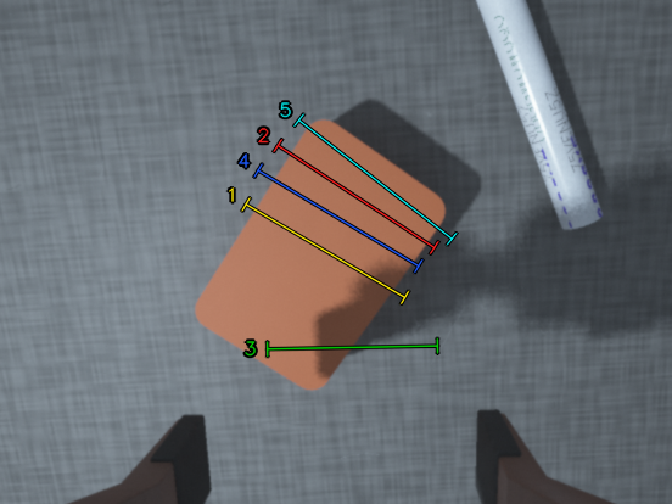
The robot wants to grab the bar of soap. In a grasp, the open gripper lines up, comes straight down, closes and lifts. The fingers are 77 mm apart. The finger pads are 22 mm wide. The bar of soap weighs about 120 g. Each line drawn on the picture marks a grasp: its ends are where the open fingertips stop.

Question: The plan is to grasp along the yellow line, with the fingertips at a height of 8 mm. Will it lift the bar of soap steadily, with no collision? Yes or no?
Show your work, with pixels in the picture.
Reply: Open fingertips: (246, 204) and (404, 297)
Way in: clear.
The fingers overlap it by 19 mm from their tips.
Width at the pads: 60 mm
Once gripped, the pads press on it head-on.
Weight: about 120 g
Center of mass: (320, 256), 2 mm horizontally from the middle of where it's gripped
The pads can hold that.
Answer: Yes
